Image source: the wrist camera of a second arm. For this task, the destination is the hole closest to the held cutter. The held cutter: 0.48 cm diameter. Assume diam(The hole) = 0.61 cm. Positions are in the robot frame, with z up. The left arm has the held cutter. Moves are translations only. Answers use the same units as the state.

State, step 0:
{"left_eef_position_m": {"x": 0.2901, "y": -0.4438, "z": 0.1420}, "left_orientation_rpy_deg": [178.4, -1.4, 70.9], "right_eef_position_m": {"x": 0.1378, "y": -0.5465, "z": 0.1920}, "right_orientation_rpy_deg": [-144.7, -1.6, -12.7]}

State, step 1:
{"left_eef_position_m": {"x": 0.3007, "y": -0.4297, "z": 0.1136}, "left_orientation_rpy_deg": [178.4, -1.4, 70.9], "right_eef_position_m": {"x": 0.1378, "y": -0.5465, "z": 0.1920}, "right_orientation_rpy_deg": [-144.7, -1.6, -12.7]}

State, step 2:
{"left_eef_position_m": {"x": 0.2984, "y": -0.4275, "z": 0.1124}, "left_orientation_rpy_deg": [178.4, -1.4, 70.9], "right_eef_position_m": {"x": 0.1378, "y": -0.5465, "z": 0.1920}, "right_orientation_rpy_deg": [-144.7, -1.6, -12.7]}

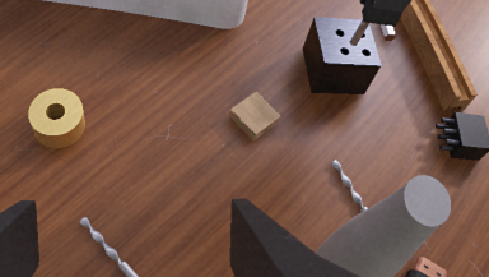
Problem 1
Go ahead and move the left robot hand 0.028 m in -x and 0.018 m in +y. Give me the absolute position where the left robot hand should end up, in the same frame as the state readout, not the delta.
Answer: {"x": 0.2704, "y": -0.4095, "z": 0.1124}
